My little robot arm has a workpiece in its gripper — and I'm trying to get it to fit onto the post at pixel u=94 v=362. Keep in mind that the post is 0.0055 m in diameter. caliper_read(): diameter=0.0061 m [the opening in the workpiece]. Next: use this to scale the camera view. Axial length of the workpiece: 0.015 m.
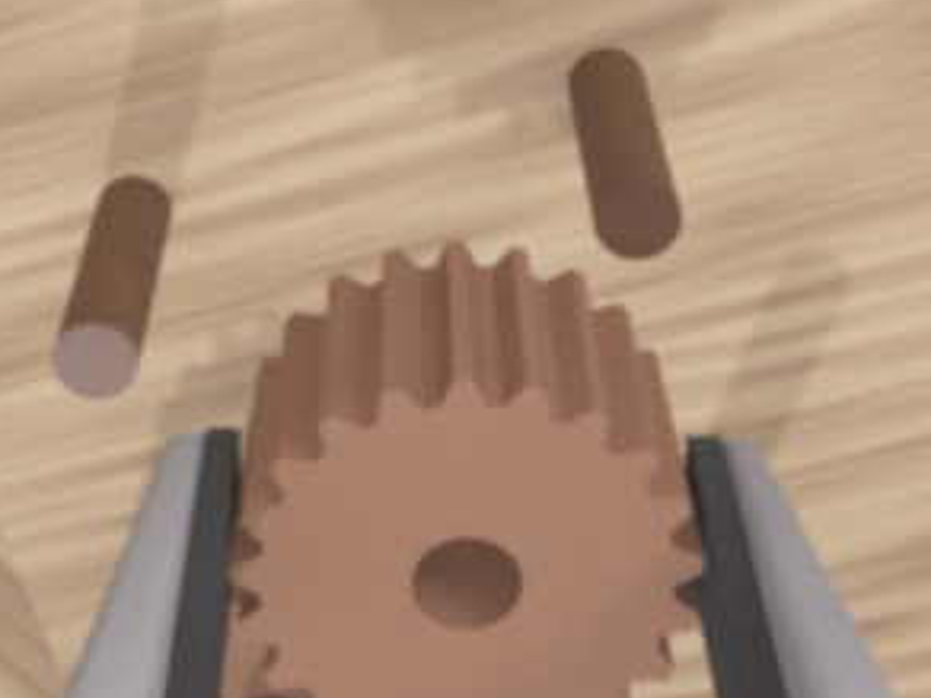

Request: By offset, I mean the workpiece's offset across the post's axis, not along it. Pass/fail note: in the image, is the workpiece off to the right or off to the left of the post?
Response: Off to the right

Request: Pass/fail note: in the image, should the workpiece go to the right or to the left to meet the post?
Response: To the left

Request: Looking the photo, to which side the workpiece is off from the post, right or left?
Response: Right
